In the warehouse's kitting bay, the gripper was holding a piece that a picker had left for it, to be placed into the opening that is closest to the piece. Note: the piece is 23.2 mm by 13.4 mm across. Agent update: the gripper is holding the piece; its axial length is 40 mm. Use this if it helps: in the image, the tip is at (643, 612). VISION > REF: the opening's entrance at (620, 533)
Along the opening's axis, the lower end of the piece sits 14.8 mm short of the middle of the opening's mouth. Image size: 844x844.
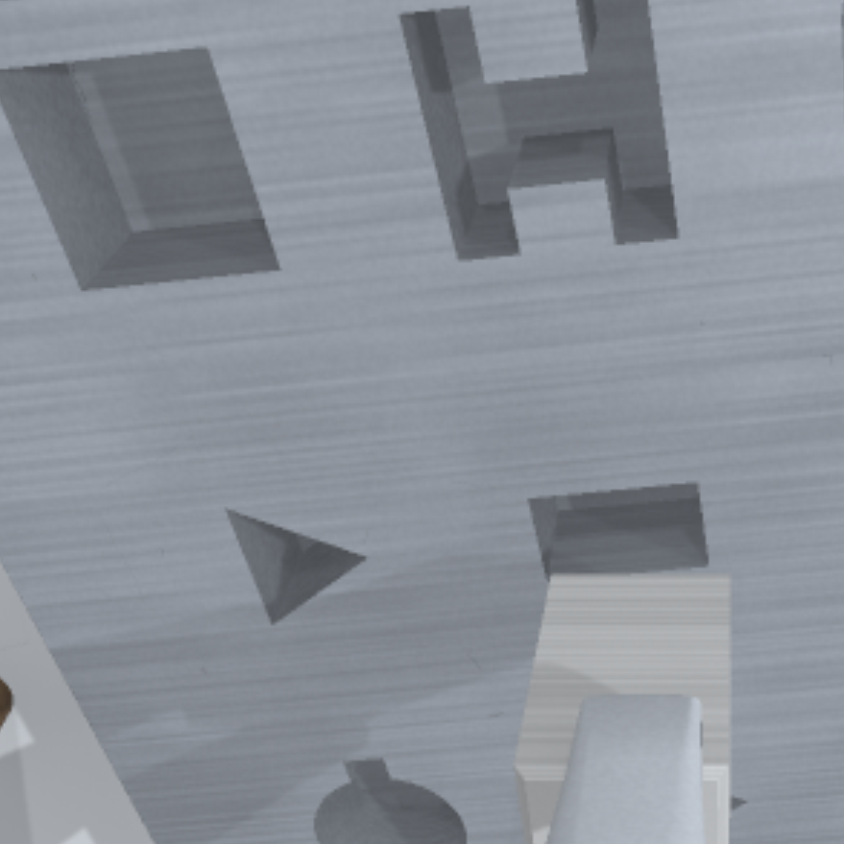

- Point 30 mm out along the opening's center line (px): (609, 661)

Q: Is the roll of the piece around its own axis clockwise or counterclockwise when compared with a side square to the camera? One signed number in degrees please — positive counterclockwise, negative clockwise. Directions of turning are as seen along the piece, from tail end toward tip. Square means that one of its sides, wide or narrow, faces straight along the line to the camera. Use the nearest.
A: +7.1
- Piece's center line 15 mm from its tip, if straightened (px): (639, 681)

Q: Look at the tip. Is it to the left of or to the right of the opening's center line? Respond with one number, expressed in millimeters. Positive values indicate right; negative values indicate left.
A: +3.9

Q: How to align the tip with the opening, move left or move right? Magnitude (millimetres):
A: Left, 3.9 mm
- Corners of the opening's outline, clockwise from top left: (527, 498), (697, 481), (709, 566), (547, 581)

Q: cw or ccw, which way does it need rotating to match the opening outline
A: ccw

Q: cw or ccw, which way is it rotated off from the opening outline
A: cw
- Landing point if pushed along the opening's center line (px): (646, 552)
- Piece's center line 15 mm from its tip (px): (637, 679)

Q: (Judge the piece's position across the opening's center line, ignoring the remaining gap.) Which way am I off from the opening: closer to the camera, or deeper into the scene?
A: Deeper into the scene.

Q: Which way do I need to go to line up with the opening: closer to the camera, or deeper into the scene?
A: Closer to the camera.
